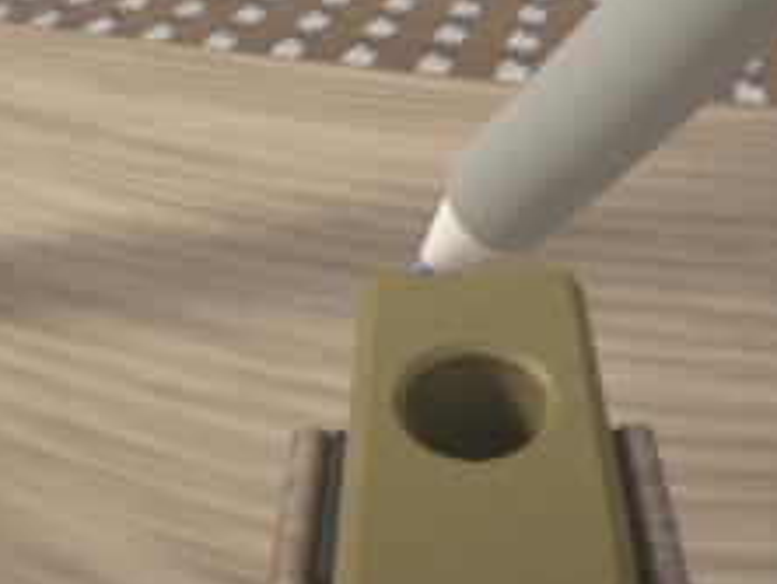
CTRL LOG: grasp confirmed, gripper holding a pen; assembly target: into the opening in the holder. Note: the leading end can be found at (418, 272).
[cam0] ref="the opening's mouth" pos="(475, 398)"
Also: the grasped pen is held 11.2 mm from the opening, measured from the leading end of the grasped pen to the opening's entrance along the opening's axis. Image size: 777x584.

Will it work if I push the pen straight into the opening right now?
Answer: No. Tilt the pen's tail end 27 degrees left and 22 degrees away from the camera, pivoting on its leading end. Move the pen 5 mm right and 5 mm towards the camera. Then slide it straight in.
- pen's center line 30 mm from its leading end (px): (616, 88)
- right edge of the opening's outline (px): (548, 397)
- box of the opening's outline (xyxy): [402, 347, 549, 454]
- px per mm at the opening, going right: 10.8
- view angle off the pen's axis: 36 degrees
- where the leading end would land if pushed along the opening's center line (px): (420, 356)
